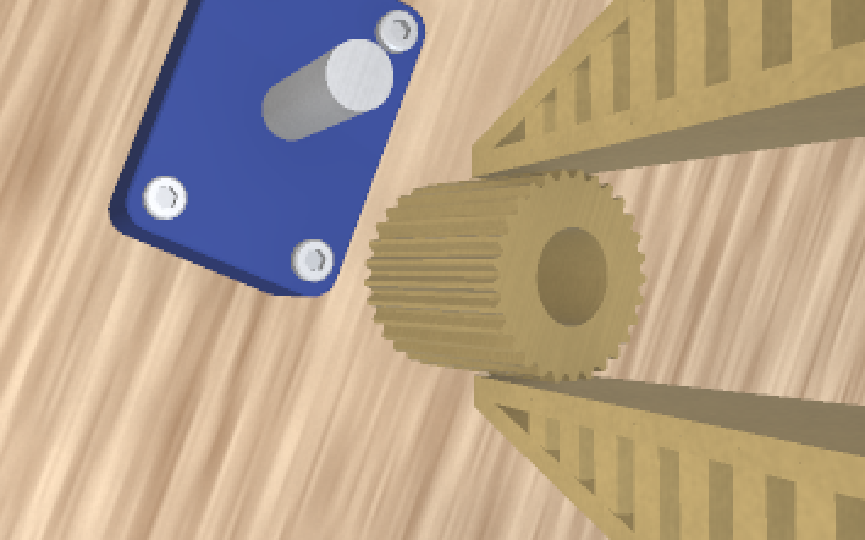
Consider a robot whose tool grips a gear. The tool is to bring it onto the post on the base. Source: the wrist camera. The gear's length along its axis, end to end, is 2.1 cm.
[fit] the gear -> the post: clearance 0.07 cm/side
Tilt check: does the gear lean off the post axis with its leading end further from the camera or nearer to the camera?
Nearer

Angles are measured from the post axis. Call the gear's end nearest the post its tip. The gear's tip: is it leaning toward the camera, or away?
toward

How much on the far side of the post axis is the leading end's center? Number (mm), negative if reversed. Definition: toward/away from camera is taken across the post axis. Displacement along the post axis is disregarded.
2.9

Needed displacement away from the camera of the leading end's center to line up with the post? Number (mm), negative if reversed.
-2.9

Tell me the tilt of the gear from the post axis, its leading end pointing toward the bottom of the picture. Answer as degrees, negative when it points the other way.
-4

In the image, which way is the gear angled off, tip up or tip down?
Tip up
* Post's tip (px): [359, 75]
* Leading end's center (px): [436, 274]
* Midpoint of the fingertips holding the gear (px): [512, 276]
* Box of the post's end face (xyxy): [326, 38, 393, 111]
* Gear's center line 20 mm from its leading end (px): [566, 276]
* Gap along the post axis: 2.7 mm
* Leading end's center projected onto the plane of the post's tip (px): [426, 275]
